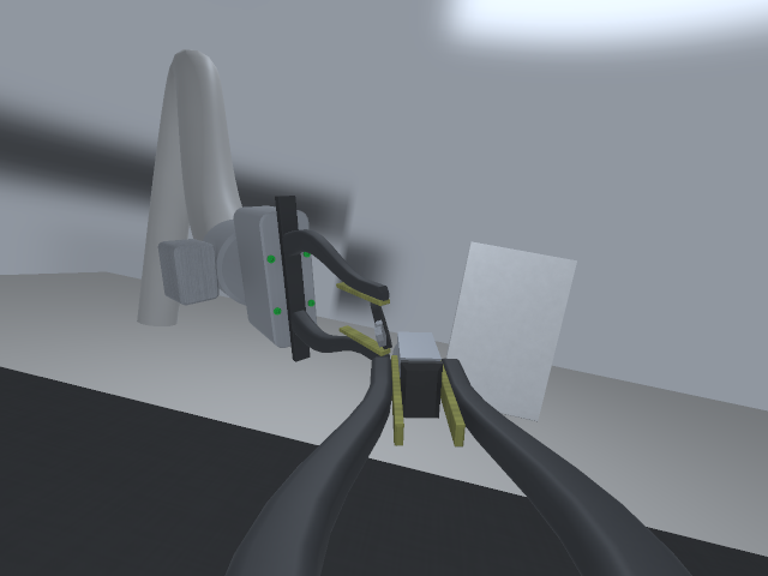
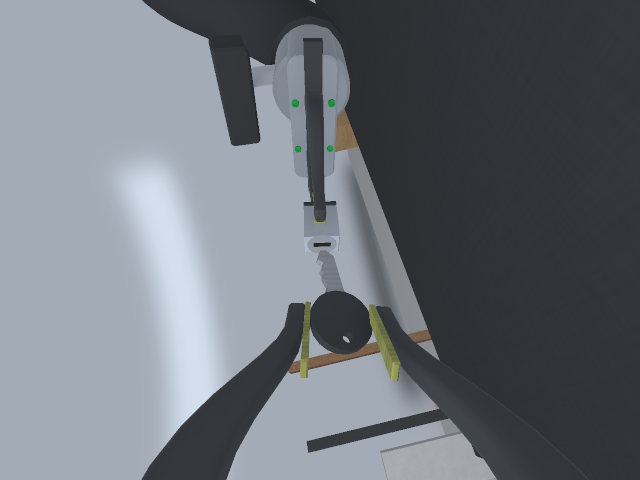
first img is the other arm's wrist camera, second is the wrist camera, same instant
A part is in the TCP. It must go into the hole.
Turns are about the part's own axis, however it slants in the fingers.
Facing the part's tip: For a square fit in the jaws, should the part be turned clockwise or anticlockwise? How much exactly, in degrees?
clockwise, 16°

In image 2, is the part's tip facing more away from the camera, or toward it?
away
